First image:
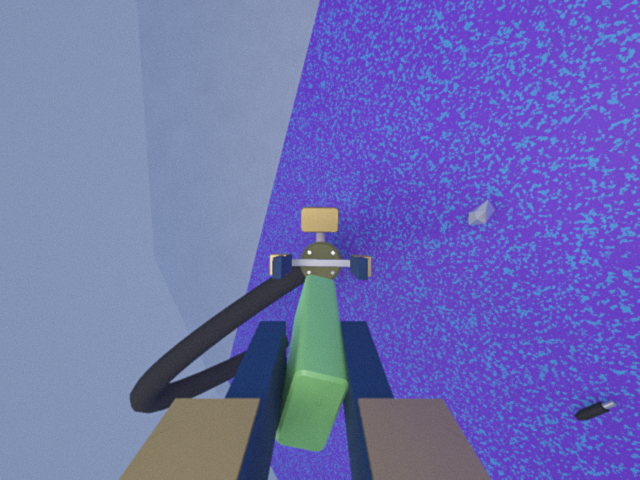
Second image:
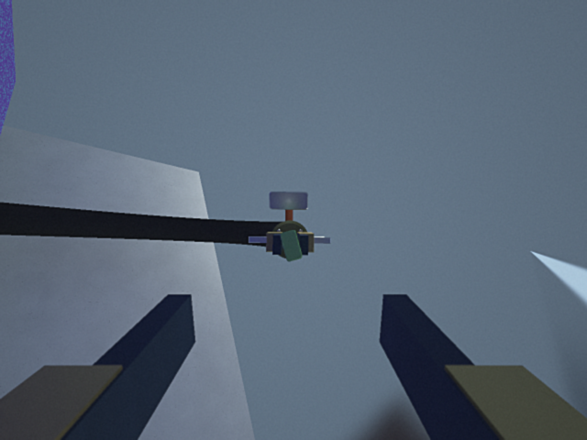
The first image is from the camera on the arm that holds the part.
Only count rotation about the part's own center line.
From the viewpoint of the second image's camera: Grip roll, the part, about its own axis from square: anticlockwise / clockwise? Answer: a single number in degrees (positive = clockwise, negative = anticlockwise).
-16
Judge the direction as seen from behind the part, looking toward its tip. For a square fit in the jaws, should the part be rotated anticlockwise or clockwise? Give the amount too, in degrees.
anticlockwise, 16 deg
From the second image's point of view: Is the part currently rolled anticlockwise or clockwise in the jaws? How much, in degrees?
anticlockwise, 16 deg
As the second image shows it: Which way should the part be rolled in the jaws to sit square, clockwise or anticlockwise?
clockwise
